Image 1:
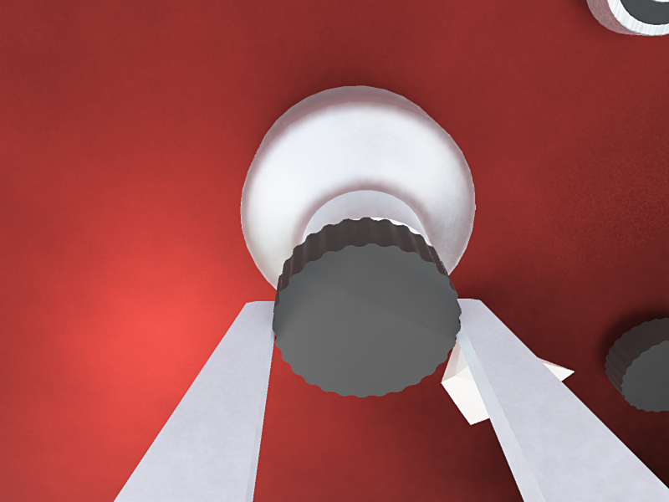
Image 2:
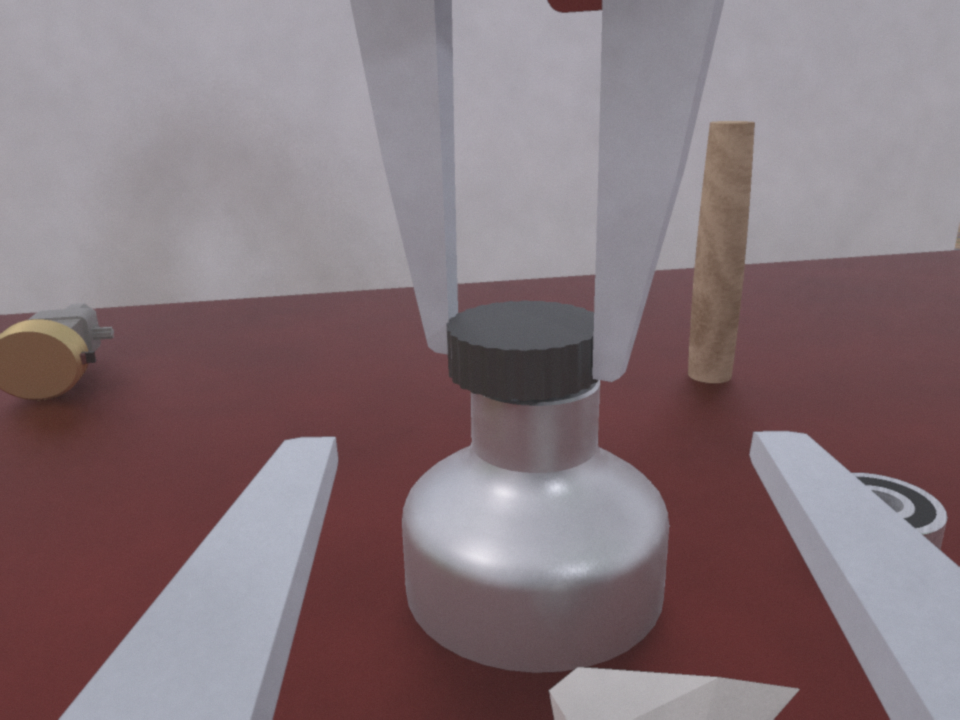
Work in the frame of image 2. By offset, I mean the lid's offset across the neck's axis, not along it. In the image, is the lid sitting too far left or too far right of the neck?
Left

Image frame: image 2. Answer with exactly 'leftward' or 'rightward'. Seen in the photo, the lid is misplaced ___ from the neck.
leftward

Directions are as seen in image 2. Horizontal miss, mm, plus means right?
-3 mm
